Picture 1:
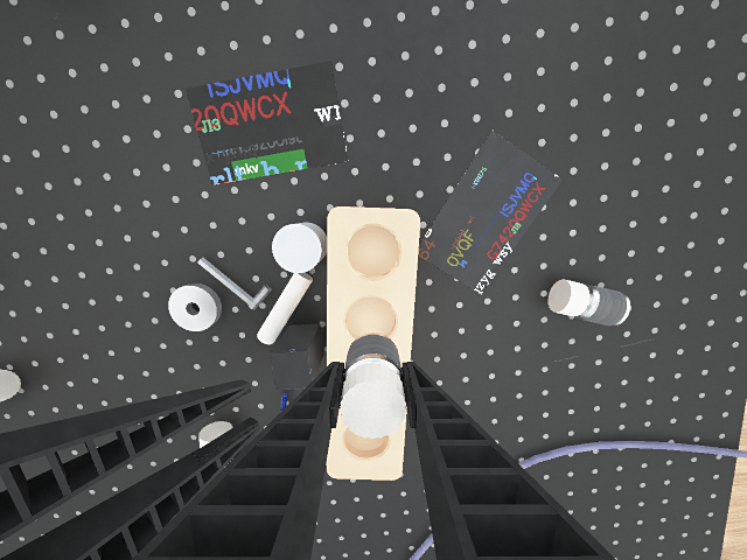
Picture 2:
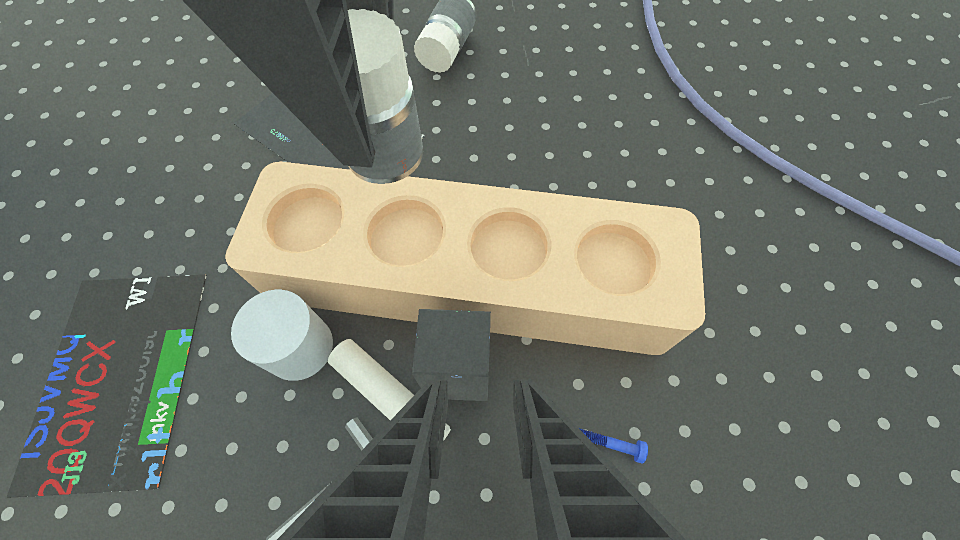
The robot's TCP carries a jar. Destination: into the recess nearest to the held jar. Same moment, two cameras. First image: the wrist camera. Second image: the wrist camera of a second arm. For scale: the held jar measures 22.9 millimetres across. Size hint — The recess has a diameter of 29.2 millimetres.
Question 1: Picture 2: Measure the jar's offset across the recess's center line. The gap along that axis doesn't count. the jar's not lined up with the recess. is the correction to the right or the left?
to the left
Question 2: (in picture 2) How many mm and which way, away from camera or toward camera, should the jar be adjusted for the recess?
1 mm toward the camera.
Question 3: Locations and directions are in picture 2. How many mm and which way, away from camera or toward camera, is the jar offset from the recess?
1 mm away from the camera.
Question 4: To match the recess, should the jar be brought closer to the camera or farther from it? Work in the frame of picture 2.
Closer
